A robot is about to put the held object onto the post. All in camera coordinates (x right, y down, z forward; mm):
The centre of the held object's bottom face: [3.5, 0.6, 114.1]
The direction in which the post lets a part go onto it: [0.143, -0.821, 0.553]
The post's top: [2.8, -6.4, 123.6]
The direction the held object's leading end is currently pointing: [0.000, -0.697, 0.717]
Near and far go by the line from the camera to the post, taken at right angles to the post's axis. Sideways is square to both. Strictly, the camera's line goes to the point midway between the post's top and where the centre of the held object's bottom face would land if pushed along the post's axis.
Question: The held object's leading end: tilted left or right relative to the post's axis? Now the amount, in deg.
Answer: Left, 7 deg
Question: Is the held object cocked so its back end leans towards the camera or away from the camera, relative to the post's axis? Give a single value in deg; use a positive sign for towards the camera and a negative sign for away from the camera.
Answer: 12
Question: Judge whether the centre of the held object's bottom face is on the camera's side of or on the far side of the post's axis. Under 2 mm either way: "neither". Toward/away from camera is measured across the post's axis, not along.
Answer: Camera's side
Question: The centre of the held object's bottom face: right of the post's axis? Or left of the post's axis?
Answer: Right
